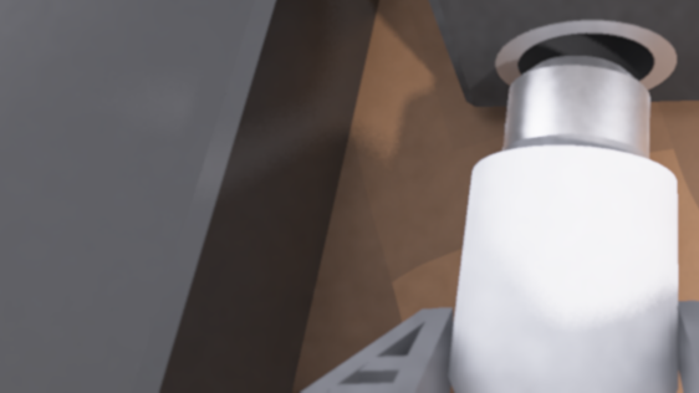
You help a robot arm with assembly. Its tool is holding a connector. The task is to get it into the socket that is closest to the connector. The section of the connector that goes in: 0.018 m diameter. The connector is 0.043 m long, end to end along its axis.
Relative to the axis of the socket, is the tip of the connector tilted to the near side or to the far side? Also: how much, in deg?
0°
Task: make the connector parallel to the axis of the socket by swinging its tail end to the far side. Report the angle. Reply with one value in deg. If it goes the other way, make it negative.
0
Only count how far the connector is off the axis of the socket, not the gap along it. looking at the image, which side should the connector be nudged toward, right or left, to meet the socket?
right
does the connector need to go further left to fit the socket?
no
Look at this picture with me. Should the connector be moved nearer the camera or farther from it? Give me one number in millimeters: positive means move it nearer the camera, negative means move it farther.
-1 mm
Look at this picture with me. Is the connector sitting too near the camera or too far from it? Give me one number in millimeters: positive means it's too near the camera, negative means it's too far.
+1 mm
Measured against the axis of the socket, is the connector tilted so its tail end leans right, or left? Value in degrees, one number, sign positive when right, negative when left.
-4
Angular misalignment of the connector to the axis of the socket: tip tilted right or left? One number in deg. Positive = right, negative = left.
+4
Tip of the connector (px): (580, 77)
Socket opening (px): (586, 65)
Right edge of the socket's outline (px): (654, 63)
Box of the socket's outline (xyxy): [517, 32, 654, 94]
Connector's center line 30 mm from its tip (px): (566, 320)
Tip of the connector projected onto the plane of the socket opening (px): (580, 61)
